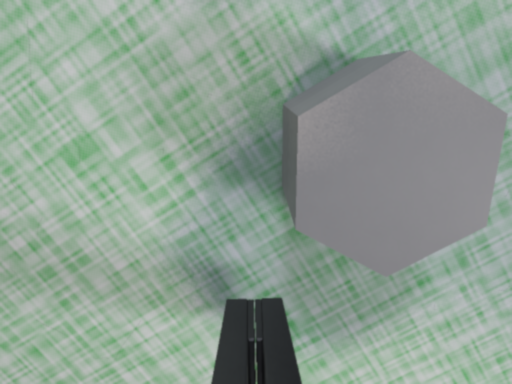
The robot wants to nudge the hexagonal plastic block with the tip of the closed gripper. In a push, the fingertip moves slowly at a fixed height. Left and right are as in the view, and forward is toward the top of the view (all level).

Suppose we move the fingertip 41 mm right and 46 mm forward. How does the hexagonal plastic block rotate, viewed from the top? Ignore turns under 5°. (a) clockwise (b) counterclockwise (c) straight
b

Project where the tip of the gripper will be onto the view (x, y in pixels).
(403, 176)
